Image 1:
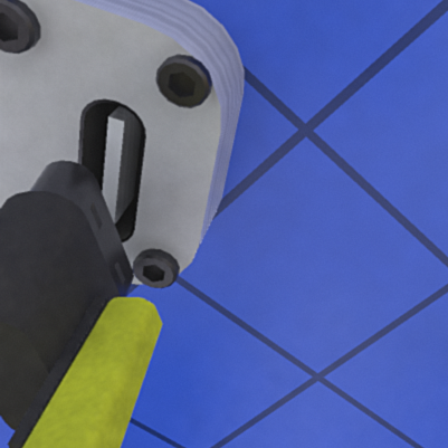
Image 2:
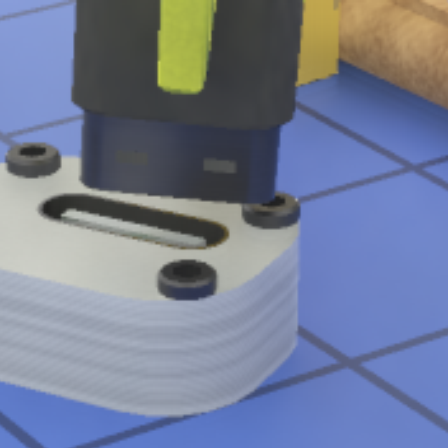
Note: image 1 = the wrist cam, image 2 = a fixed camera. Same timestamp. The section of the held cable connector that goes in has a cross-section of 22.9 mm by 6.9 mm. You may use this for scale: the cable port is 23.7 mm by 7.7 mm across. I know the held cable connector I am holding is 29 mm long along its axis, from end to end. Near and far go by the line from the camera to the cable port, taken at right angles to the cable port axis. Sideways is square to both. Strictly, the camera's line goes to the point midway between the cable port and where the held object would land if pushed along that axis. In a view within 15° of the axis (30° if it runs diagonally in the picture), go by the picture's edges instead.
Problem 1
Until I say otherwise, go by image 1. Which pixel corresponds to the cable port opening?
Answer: (109, 176)

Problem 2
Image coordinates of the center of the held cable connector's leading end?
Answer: (91, 229)

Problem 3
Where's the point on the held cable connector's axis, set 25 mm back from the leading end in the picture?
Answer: (28, 358)

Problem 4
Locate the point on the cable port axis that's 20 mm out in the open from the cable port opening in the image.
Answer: (44, 256)

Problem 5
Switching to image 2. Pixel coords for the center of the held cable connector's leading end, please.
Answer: (176, 189)

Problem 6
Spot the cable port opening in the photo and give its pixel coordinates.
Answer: (132, 220)

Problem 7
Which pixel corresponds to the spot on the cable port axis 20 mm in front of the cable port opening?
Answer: (130, 59)

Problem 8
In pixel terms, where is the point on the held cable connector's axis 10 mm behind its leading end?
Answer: (182, 105)

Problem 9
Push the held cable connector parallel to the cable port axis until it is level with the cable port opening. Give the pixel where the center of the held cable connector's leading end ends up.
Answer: (176, 230)

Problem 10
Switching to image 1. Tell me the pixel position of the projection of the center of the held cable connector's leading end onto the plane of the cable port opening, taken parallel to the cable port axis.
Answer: (105, 209)

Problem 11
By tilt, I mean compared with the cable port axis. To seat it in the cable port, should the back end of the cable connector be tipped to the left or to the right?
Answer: left

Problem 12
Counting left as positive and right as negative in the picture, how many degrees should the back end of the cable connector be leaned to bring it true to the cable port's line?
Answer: 7°

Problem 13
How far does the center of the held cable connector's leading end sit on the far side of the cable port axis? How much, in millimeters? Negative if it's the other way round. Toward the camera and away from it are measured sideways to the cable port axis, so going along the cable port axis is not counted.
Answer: +5.5

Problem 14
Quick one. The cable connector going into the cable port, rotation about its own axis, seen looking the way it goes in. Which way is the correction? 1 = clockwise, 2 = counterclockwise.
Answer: 1

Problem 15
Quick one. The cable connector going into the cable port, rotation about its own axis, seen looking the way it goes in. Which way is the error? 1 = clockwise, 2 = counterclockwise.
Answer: 2
